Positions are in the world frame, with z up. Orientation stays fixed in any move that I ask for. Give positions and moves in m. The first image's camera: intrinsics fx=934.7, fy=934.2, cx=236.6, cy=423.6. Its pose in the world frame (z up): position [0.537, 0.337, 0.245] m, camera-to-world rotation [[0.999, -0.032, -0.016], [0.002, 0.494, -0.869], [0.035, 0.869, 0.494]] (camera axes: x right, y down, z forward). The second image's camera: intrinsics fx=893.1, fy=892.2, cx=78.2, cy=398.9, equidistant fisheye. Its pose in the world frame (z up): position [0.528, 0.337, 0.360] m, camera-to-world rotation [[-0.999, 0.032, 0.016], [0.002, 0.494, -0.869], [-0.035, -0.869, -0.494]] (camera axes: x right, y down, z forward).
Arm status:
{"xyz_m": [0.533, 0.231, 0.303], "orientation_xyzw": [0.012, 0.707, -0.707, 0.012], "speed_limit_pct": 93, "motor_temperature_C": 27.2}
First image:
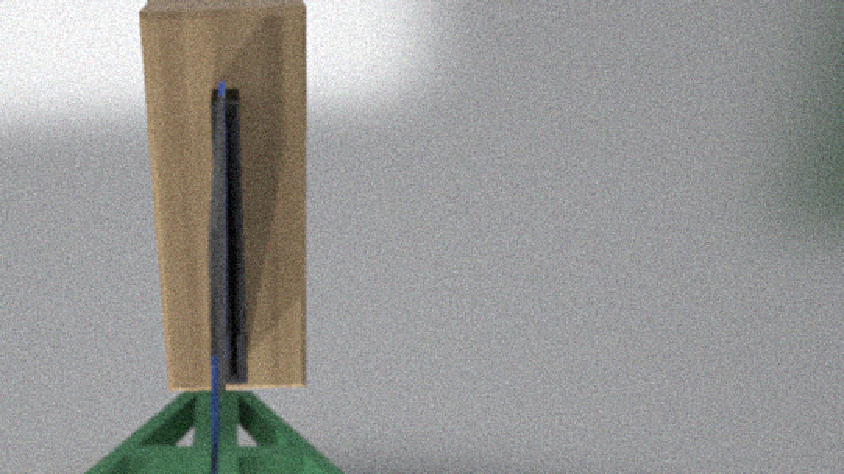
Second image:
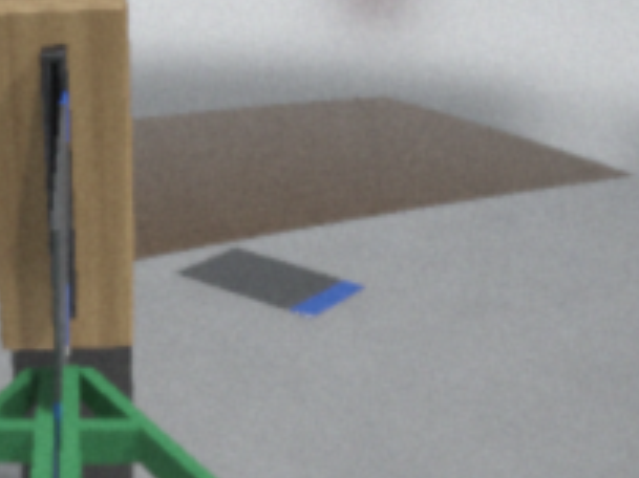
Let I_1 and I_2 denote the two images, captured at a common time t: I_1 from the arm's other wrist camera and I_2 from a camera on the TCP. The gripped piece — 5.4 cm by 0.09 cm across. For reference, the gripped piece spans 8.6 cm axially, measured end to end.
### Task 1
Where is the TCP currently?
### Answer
[0.533, 0.231, 0.303]
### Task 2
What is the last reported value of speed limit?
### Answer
93%
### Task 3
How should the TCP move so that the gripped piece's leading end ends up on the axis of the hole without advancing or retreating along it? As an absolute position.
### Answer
[0.534, 0.231, 0.309]
